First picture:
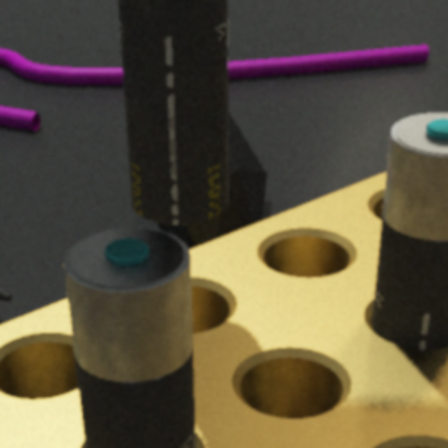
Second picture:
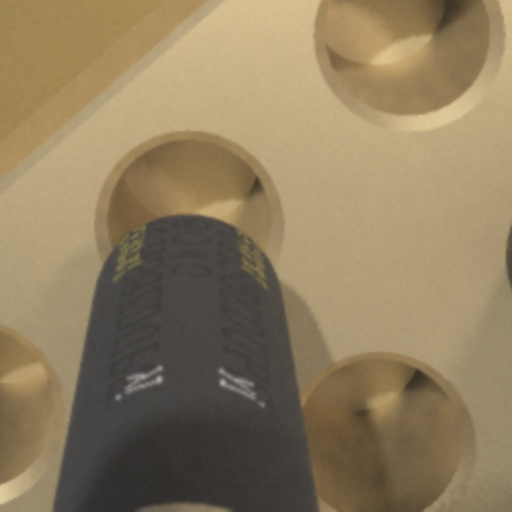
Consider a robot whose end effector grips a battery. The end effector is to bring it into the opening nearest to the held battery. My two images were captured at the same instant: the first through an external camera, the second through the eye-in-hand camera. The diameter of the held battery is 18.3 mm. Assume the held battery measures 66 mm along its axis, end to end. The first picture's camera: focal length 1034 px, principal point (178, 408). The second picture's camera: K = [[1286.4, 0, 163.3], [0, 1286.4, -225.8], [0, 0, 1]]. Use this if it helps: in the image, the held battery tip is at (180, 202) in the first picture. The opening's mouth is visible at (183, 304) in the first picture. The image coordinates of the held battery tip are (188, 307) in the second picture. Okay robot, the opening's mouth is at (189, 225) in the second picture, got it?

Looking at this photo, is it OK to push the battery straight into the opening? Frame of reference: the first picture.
Yes. It's lined up and straight, so slide it straight in.
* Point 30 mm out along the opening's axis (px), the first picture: (179, 165)
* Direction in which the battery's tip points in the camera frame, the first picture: [0.03, 0.78, 0.62]
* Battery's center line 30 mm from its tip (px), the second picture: (186, 479)
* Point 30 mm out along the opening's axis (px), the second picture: (188, 342)
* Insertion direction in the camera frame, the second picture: [0.02, 0.00, 1.00]
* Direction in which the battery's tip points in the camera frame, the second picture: [0.02, 0.00, 1.00]
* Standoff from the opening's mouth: 22.4 mm
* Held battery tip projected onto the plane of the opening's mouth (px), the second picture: (188, 225)
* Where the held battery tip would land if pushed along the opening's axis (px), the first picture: (183, 304)
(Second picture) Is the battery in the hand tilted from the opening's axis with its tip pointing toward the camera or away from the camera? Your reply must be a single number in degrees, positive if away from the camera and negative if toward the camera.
0
